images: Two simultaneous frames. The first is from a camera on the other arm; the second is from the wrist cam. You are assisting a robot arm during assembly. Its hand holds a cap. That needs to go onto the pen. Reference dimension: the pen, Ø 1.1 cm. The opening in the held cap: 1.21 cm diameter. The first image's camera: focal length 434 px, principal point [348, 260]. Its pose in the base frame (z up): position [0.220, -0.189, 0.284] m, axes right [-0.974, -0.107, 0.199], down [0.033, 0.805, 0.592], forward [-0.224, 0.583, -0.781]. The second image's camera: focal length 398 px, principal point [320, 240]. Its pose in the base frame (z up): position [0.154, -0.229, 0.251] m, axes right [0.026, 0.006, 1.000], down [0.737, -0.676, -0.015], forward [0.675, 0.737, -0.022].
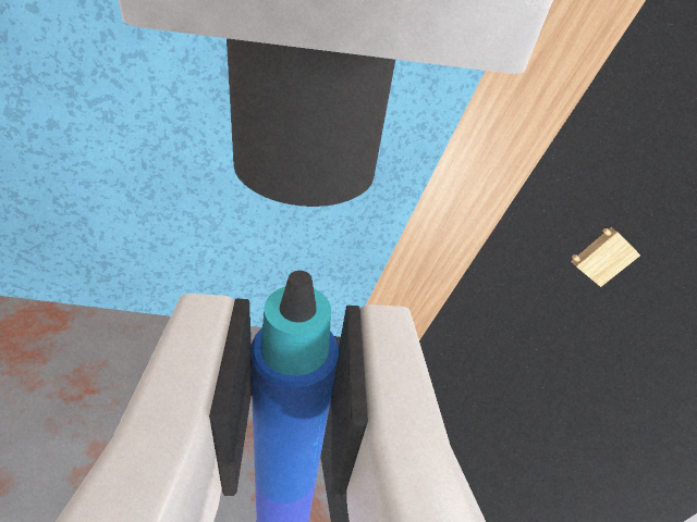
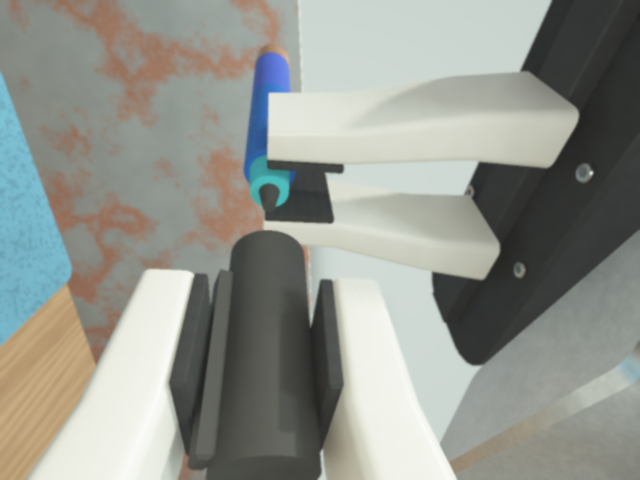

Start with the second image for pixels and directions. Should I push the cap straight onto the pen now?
Yes. It's lined up and straight, so guide it straight on.
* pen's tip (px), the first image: [300, 278]
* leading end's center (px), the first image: [305, 168]
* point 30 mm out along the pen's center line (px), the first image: [316, 47]
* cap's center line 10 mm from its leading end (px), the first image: [311, 78]
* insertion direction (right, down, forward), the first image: [-0.12, 0.75, 0.65]
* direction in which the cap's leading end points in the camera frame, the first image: [-0.12, 0.75, 0.65]
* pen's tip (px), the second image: [268, 206]
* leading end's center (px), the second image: [267, 256]
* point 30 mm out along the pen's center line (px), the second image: [266, 302]
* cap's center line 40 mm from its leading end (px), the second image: [265, 456]
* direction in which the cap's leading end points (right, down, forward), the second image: [-0.09, -0.67, 0.73]
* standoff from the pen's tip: 17 mm
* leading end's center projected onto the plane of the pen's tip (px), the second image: [269, 207]
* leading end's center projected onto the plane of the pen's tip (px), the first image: [297, 278]
